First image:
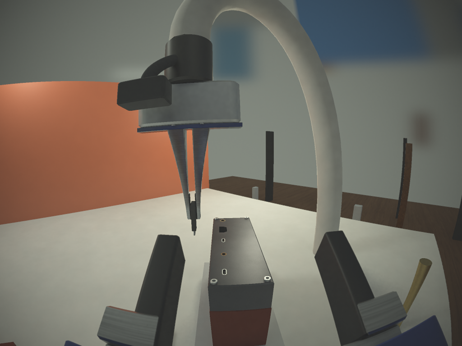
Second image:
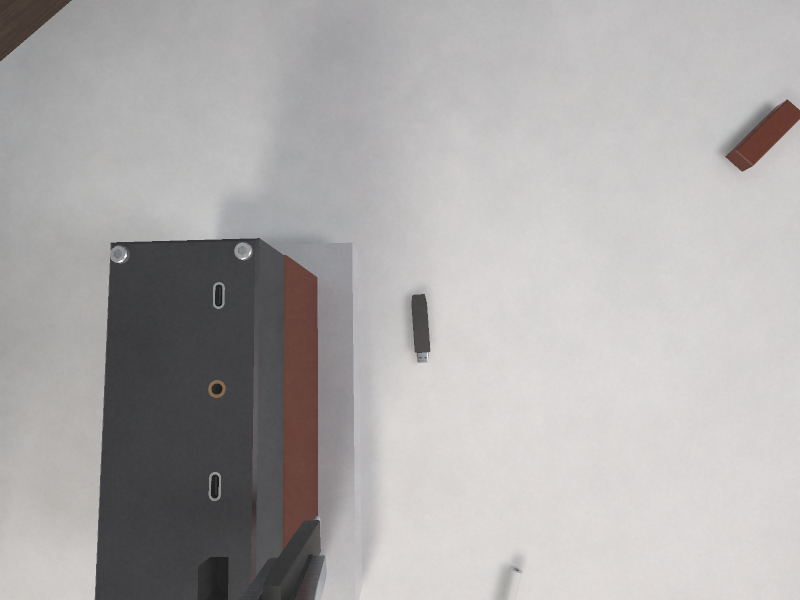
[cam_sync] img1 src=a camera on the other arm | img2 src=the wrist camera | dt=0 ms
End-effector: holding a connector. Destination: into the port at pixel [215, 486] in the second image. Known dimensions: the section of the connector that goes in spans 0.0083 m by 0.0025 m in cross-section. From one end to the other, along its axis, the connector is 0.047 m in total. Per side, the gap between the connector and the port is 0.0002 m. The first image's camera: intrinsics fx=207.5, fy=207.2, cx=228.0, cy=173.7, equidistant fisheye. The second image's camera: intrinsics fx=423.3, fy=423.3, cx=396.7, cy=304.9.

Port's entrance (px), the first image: (223, 240)
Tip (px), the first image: (194, 234)
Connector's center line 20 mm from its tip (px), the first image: (193, 220)
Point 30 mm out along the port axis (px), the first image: (222, 218)
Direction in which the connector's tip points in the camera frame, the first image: [-0.01, 0.99, 0.16]
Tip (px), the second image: (317, 527)
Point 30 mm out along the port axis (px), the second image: (168, 519)
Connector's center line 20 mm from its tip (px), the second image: (301, 553)
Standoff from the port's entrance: 0.003 m
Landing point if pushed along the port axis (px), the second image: (318, 524)
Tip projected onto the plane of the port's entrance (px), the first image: (194, 236)

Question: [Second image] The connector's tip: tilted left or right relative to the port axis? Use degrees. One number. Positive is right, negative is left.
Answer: 1

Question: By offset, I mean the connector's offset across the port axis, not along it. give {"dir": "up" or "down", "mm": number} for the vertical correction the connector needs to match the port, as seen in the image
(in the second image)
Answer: {"dir": "up", "mm": 13}

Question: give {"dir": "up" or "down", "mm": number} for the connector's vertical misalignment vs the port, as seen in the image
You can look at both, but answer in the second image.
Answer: {"dir": "down", "mm": 13}

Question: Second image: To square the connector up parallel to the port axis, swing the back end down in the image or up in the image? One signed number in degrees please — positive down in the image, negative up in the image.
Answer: 1

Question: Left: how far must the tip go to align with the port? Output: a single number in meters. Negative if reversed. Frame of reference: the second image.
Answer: 0.039

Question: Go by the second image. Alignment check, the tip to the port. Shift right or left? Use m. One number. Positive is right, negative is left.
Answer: -0.039
